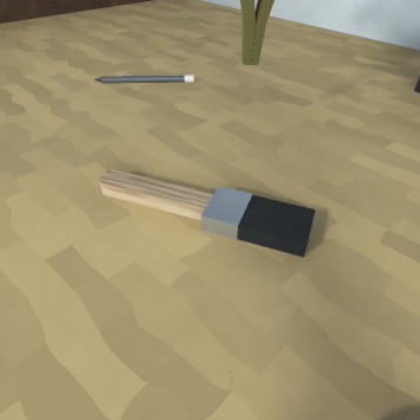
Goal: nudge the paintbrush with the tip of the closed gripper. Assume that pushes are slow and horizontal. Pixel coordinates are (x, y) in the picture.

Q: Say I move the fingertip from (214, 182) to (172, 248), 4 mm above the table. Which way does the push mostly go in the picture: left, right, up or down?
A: down

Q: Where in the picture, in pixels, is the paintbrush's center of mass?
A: (212, 207)

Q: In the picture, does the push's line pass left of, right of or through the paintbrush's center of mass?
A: Left of it

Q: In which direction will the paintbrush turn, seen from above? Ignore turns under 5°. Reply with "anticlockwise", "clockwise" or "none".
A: anticlockwise
